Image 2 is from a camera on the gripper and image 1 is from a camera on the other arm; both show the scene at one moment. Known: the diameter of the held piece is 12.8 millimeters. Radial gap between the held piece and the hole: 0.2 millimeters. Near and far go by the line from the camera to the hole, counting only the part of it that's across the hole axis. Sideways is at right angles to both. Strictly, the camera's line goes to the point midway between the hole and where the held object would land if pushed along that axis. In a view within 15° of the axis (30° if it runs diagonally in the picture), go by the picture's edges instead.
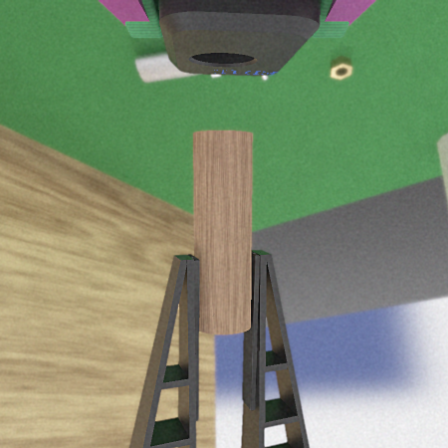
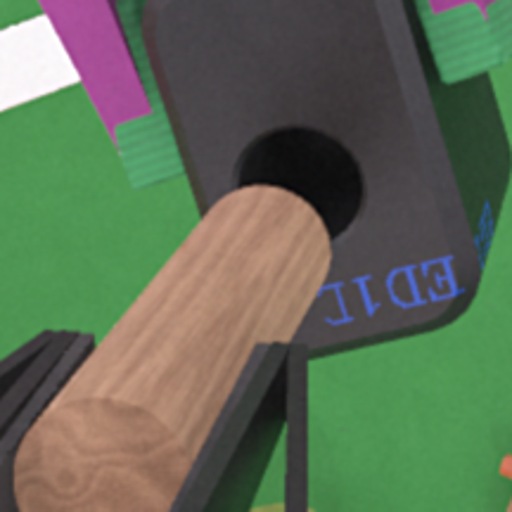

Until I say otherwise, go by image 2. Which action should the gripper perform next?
It's lined up and straight, so slide it straight in.
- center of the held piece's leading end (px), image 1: (222, 133)
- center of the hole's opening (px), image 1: (223, 60)
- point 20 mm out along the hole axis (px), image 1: (222, 157)
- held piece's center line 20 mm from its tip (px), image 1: (222, 225)
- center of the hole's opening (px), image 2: (298, 190)
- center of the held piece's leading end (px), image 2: (263, 250)
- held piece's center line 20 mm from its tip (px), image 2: (201, 341)
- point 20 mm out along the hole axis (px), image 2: (248, 273)
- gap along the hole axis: 1.49 cm
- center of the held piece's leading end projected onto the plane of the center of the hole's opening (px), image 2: (300, 190)
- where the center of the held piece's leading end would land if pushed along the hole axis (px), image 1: (223, 60)
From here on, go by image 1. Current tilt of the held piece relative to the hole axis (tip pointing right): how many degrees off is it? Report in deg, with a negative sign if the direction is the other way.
-1
